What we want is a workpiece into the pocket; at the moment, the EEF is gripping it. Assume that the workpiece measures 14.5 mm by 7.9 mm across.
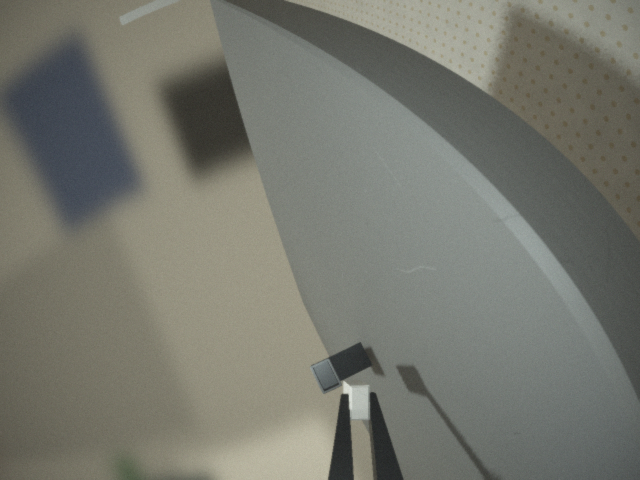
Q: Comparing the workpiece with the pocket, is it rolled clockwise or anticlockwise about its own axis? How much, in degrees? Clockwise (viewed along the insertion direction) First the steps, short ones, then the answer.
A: Across its tip, its midline runs from (345, 394) to (357, 393)
Matched to the pocket, that would run from (345, 396) to (356, 391)
So it's rolled about 25° clockwise
Answer: clockwise, 25°
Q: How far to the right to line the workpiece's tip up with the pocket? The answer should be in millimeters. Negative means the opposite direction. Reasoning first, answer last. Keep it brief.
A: Tip at (351, 394), pocket at (326, 376)
Gap along the axis ≈ 38.2 mm
Pushed straight in, it lands at (344, 387)
Its miss has a component of 18.6 px to the right
Scale that way ≈ 1.61 px/mm
Offset = 18.6 / 1.61 = 11.6 mm
Answer: -11.6
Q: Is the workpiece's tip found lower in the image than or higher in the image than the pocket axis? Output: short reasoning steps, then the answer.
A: Tip at (351, 394), pocket at (326, 376)
Gap along the axis ≈ 38.2 mm
Pushed straight in, it lands at (344, 387)
Its miss has a component of 11.3 px toward the bottom of the picture
Scale that way ≈ 1.54 px/mm
Offset = 11.3 / 1.54 = 7.3 mm
Answer: lower
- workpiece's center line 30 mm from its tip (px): (359, 402)
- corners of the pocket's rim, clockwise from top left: (312, 367), (327, 360), (339, 384), (324, 391)
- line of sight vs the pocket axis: 4°
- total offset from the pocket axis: 13.7 mm
